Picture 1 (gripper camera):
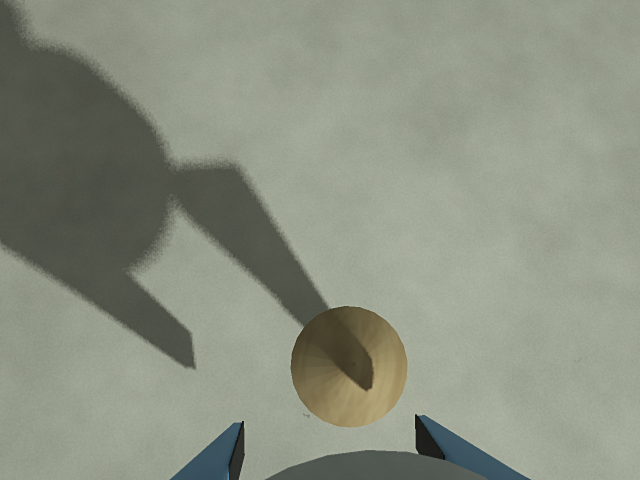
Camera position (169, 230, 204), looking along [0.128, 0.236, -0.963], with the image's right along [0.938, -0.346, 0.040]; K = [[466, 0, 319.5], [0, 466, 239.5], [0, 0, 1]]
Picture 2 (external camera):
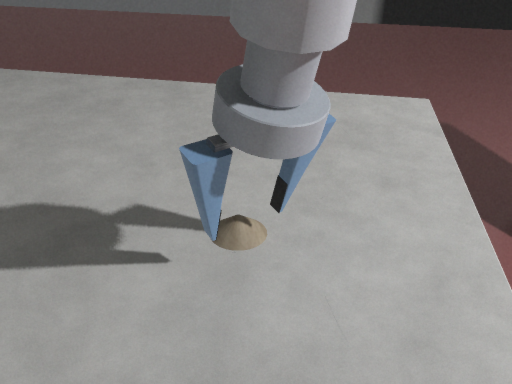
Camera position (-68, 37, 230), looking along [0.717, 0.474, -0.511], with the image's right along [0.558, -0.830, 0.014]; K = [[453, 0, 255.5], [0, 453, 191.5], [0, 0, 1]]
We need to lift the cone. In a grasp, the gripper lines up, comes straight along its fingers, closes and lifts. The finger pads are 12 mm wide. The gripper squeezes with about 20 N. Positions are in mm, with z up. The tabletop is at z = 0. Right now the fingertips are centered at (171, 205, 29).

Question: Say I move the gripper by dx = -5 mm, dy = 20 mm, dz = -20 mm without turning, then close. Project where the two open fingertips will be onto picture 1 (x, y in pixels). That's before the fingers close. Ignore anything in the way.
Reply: (221, 384) and (371, 379)

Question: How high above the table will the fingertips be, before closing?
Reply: 9 mm

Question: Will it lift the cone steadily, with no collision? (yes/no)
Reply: no

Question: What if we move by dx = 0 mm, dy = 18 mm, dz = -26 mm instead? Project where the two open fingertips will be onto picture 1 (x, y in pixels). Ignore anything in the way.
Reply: (238, 383) and (382, 378)

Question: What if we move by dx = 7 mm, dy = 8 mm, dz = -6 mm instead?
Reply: (257, 407) and (419, 401)
